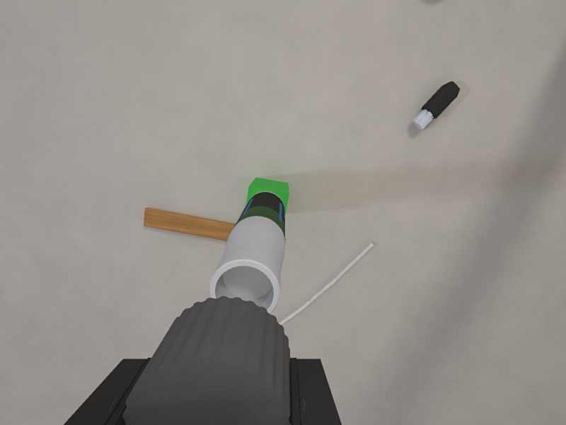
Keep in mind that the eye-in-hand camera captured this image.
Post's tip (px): (244, 292)
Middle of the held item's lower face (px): (228, 351)
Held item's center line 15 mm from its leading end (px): (215, 398)
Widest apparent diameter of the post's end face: 69 px
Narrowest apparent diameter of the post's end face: 61 px
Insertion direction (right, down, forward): [0.00, -0.25, 0.97]
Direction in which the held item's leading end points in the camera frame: [0.00, -0.25, 0.97]
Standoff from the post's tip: 30.9 mm
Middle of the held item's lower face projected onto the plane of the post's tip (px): (243, 294)
